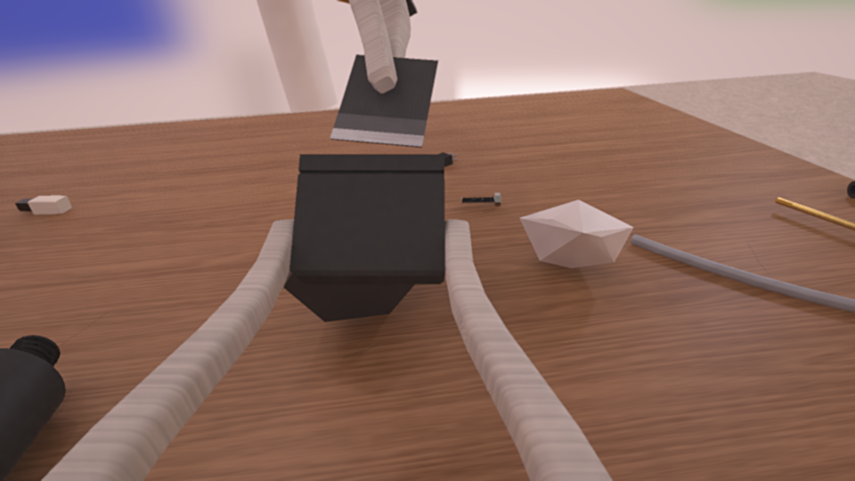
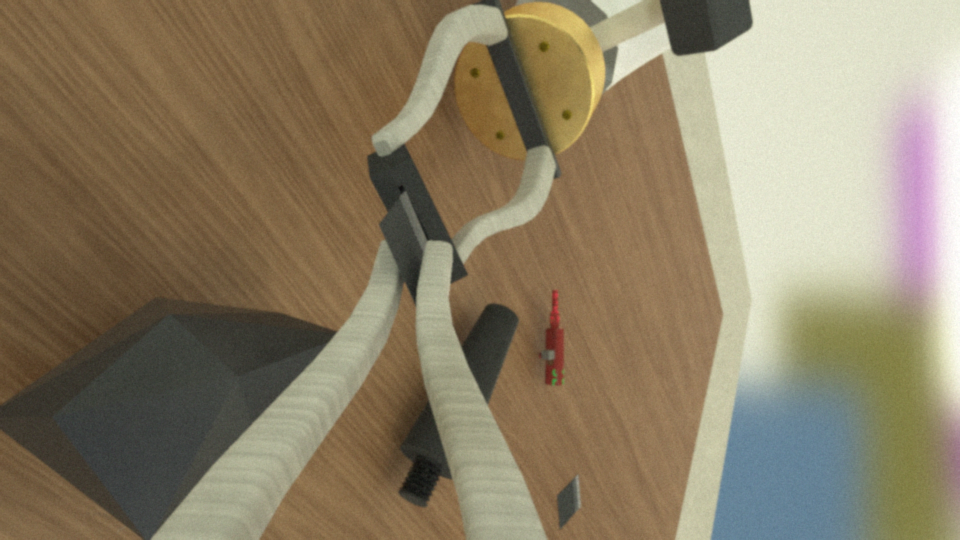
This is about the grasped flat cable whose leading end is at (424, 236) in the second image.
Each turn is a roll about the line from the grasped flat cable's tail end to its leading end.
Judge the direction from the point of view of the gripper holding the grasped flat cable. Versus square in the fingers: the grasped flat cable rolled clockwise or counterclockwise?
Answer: counterclockwise

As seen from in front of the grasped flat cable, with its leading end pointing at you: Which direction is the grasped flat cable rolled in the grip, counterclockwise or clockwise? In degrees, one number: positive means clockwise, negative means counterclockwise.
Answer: 23

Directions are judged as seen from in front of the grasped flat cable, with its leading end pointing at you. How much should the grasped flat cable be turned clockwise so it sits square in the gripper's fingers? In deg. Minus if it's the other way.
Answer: -23

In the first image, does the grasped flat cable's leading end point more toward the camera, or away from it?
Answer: toward

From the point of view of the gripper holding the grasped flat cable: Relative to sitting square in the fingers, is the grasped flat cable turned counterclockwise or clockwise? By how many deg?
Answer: 23 deg counterclockwise
